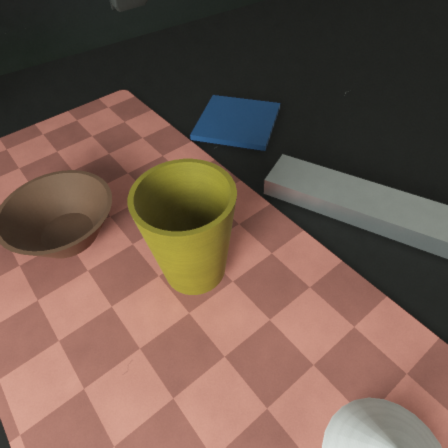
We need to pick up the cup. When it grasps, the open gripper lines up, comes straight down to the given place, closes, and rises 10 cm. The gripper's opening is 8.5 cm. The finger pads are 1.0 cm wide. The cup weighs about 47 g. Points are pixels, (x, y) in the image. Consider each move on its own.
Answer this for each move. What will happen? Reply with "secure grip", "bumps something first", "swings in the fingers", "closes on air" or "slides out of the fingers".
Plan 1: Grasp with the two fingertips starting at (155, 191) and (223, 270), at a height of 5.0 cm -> secure grip
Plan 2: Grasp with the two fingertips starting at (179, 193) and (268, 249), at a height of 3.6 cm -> slides out of the fingers
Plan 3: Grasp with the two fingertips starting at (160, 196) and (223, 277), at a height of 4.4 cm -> secure grip
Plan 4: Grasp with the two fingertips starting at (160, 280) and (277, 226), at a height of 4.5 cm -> slides out of the fingers
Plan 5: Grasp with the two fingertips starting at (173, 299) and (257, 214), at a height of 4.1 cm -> slides out of the fingers
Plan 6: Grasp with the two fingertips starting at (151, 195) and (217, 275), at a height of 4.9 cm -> secure grip
